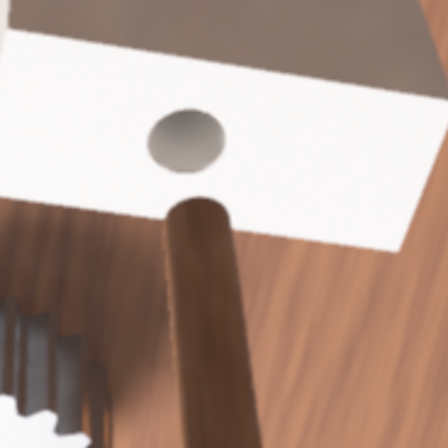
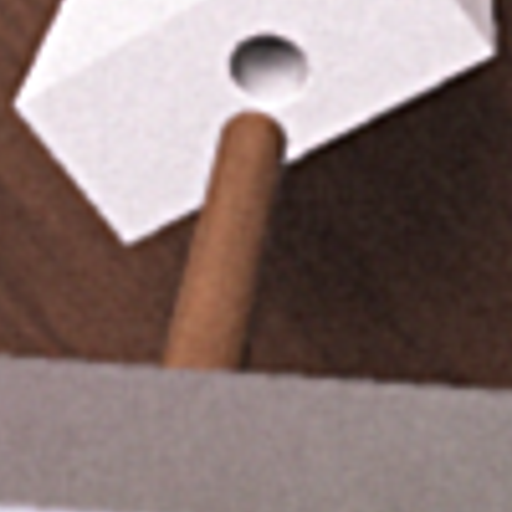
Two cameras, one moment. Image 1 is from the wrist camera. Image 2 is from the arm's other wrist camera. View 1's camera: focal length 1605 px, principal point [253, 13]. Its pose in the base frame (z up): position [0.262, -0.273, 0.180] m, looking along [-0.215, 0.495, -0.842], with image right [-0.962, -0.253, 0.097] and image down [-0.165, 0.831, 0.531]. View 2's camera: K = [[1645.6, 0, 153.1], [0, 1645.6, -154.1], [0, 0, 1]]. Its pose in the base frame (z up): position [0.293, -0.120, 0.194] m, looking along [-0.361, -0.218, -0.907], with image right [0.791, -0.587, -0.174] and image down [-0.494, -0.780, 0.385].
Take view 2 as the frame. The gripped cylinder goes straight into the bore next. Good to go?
Yes. It's lined up and straight, so guide it straight in.

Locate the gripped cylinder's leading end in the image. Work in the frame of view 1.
[197, 222]

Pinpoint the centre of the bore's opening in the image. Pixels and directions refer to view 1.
[188, 141]

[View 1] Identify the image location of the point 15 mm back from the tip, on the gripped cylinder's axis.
[209, 333]

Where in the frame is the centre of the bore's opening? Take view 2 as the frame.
[269, 70]

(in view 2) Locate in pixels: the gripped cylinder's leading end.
[253, 139]

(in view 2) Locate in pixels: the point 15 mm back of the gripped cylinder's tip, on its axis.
[232, 235]

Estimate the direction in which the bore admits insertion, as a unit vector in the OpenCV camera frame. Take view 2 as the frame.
[0.17, -0.38, 0.91]

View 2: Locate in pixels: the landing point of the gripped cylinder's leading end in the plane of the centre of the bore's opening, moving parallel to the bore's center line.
[268, 70]

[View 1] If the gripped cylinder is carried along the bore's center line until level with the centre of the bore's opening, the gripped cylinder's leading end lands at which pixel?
[188, 141]
